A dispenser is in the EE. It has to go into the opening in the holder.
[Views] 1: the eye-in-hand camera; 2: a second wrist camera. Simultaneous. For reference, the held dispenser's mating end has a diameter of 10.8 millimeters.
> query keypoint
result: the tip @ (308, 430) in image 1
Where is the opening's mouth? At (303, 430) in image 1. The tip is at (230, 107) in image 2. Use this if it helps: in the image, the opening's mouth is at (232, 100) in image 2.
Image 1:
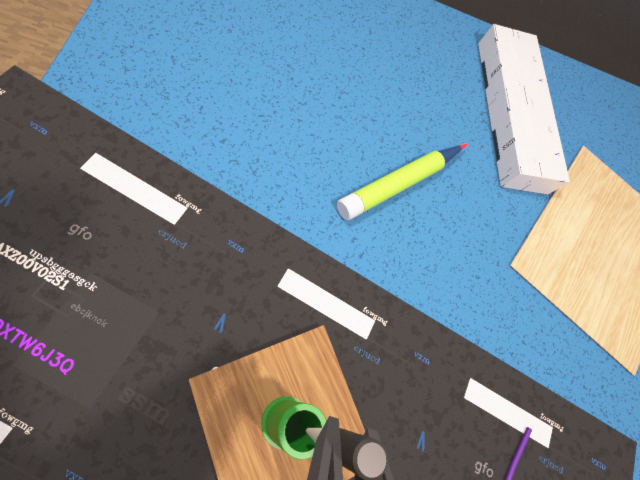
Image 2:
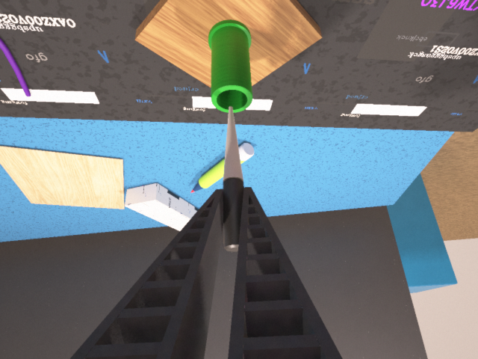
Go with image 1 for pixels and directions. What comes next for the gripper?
It's lined up and straight, so push it straight in.
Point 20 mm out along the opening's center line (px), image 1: (313, 435)
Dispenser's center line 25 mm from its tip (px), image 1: (321, 436)
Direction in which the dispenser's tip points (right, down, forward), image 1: [-0.26, 0.35, 0.90]
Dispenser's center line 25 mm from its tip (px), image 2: (231, 143)
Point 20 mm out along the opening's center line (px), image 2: (233, 128)
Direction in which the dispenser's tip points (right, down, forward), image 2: [-0.05, -0.90, 0.44]
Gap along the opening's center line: 4.7 mm
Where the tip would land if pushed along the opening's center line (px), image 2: (230, 101)
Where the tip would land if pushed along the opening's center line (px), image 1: (306, 429)
